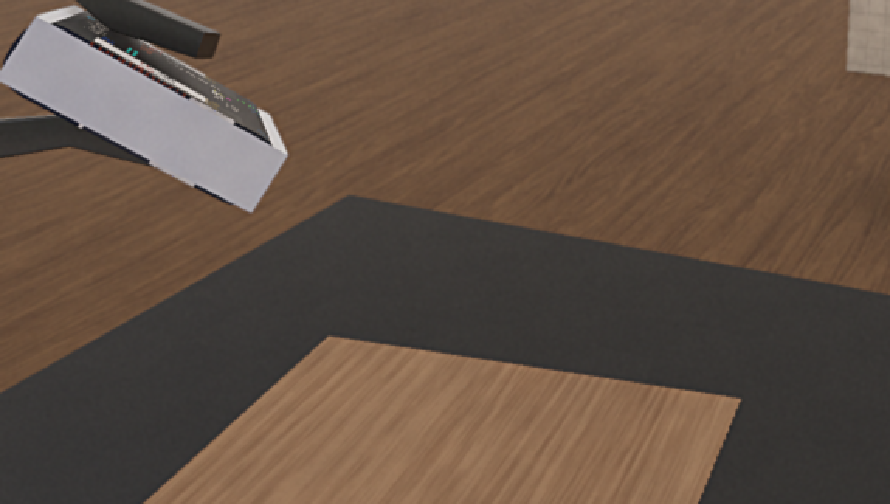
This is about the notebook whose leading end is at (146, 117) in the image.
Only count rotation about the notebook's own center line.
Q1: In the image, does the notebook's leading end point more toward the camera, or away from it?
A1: toward
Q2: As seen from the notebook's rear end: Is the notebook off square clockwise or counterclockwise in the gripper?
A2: counterclockwise
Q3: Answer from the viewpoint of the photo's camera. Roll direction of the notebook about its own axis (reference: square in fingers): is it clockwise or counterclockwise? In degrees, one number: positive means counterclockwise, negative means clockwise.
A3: -13
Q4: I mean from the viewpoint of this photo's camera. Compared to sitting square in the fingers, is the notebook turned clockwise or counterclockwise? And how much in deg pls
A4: clockwise, 13°
